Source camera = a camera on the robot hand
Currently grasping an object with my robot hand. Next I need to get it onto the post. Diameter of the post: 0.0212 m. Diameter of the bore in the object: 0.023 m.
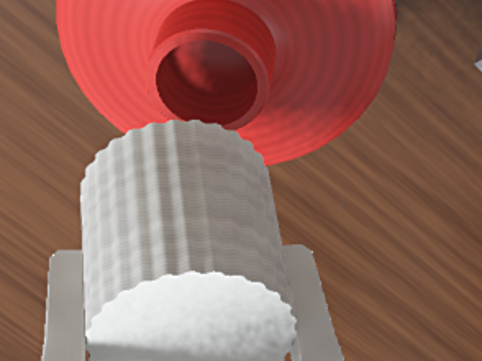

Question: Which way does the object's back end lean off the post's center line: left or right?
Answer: right
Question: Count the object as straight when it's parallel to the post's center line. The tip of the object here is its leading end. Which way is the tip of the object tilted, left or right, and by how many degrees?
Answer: Left, 15.2 degrees
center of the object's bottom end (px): [174, 191]
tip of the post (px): [206, 85]
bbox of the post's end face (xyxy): [147, 32, 266, 133]
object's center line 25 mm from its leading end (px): [188, 320]
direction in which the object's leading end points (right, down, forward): [-0.03, -0.77, 0.64]
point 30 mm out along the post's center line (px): [174, 201]
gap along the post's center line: 28 mm
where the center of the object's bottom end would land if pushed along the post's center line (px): [204, 85]
